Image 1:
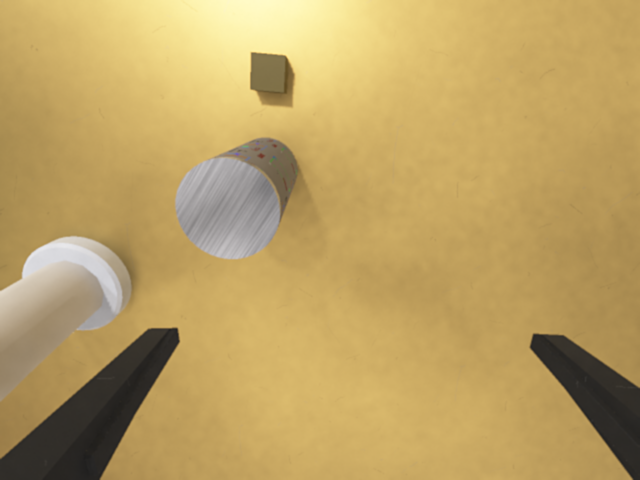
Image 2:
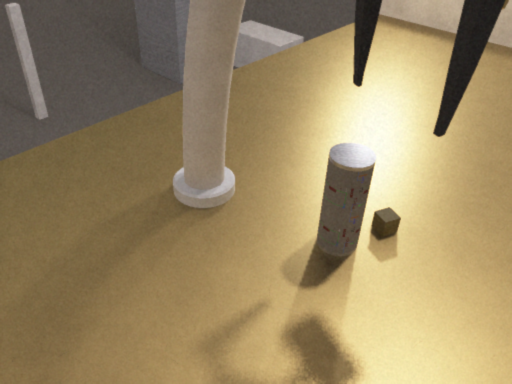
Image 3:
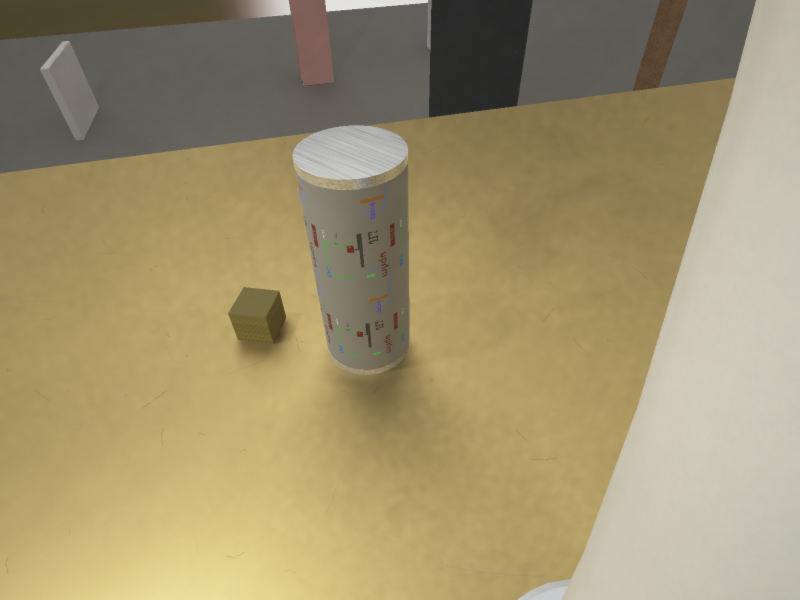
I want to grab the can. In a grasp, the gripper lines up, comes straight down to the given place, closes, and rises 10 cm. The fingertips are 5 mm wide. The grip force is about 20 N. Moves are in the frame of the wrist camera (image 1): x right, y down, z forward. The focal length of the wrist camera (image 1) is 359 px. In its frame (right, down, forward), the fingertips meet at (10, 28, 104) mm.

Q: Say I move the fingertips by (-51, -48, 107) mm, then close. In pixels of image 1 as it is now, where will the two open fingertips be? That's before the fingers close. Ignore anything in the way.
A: (163, 205) and (336, 208)

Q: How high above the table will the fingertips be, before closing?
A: 105 mm

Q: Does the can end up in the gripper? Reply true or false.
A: true

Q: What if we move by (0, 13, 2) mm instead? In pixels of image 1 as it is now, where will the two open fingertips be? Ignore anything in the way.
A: (182, 376) and (526, 382)

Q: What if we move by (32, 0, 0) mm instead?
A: (288, 334) and (639, 339)

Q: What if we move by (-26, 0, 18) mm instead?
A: (124, 320) and (423, 325)

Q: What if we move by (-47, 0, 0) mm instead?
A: (18, 334) and (368, 339)

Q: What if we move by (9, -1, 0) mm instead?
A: (208, 331) and (559, 337)

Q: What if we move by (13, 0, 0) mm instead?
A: (223, 334) and (574, 339)
